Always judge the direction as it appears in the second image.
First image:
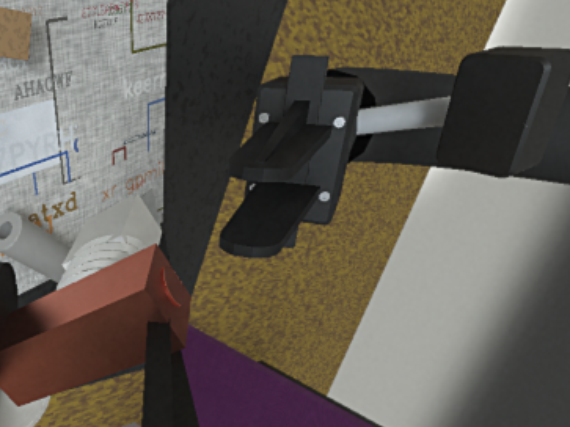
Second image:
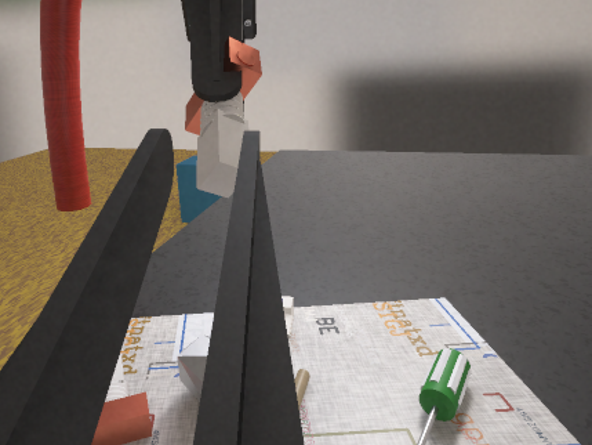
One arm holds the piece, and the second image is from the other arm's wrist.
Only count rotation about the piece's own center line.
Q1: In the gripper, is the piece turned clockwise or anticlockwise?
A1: Clockwise
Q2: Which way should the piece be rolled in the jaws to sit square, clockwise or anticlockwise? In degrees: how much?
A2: Anticlockwise, 32°
